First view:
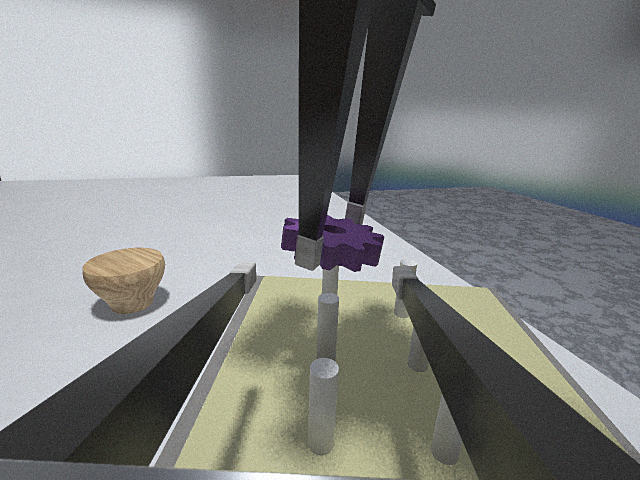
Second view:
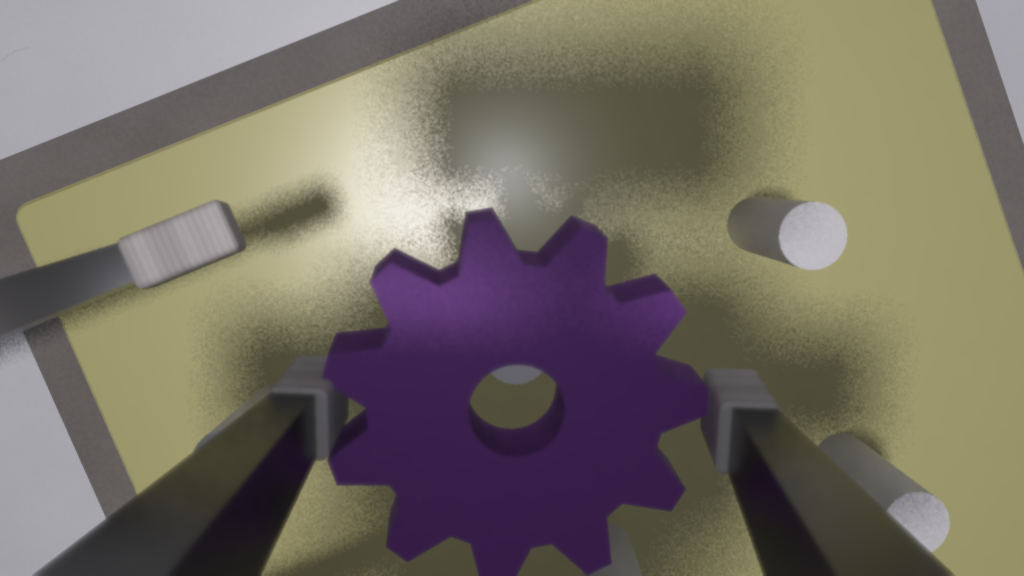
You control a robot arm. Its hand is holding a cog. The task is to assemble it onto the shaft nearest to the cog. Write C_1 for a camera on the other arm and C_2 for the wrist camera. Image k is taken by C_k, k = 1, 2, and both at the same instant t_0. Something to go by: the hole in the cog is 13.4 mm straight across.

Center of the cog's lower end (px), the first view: [330, 249]
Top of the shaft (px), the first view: [328, 298]
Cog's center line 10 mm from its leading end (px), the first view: [333, 231]
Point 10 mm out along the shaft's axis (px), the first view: [329, 282]
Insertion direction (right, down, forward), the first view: [-0.03, 0.93, 0.35]
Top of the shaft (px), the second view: [516, 351]
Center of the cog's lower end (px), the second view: [511, 386]
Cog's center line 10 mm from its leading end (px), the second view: [516, 407]
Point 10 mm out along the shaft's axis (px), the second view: [516, 360]
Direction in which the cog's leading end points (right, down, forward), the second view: [-0.07, -0.21, 0.98]
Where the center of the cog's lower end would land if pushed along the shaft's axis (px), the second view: [510, 351]
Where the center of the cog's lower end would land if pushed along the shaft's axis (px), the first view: [328, 298]
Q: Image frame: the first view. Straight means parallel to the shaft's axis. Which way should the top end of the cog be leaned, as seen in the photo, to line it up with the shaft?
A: Left
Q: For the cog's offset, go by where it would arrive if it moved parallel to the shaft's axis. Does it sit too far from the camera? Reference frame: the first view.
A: No.
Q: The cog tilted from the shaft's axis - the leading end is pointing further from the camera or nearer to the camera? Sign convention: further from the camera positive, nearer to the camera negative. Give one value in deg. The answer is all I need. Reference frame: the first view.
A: -1.0
